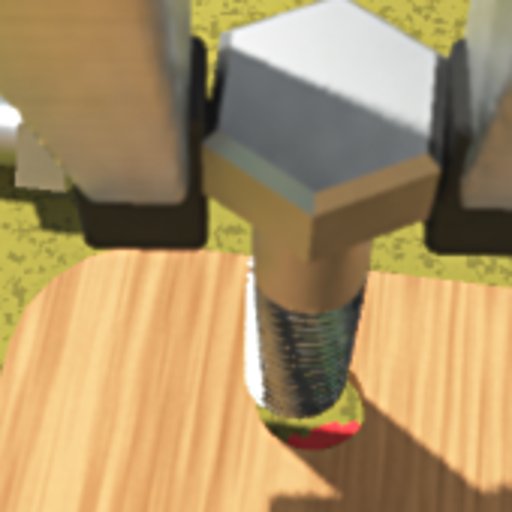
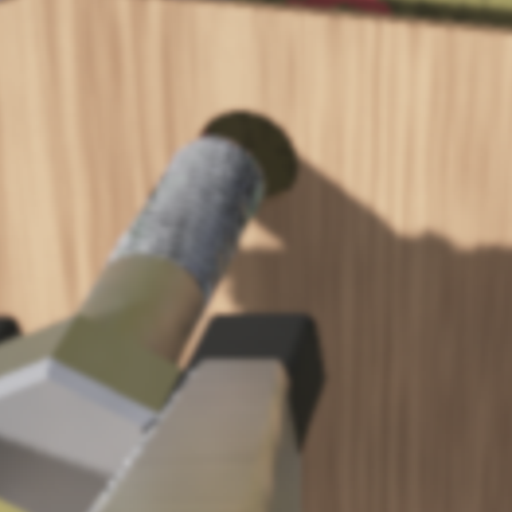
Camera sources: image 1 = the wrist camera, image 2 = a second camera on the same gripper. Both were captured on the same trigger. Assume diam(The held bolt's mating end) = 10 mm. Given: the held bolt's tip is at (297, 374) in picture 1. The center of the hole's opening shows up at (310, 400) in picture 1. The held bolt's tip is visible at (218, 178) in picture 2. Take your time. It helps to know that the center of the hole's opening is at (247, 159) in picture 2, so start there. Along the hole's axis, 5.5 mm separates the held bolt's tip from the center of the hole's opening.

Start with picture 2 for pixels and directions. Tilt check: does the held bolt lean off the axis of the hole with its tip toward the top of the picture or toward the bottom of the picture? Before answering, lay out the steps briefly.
Tip at (218, 178)
30 mm back along its center line: (130, 333)
If it were straight, that would be at (130, 300)
The difference has a component of 34.3 px toward the bottom of the picture
At about 10.41 px/mm, that's 34.3 / 10.41 = 3.3 mm
Its rear end leans asin(3.3 / 30) = 6° that way, so its tip points toward the top of the picture
Answer: Up

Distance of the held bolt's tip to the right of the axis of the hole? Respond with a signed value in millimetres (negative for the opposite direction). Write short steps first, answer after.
Tip at (218, 178), hole at (247, 159)
Gap along the axis ≈ 5.5 mm
Pushed straight in, it lands at (231, 160)
Its miss has a component of 15.5 px to the left
Scale that way ≈ 9.27 px/mm
Offset = 15.5 / 9.27 = 1.7 mm
Answer: -1.7
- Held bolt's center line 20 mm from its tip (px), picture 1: (307, 282)
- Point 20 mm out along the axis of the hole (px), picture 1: (326, 294)
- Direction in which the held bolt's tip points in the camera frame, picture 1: [0.01, 0.45, 0.89]
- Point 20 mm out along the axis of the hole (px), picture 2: (197, 230)
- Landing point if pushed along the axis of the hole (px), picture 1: (294, 400)

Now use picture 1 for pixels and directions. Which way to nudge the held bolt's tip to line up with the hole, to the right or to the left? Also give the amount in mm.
Right, 1.6 mm

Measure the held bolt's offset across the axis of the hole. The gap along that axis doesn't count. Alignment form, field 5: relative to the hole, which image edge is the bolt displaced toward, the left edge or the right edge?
Left edge

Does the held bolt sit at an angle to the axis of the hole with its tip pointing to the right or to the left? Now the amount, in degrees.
0 degrees
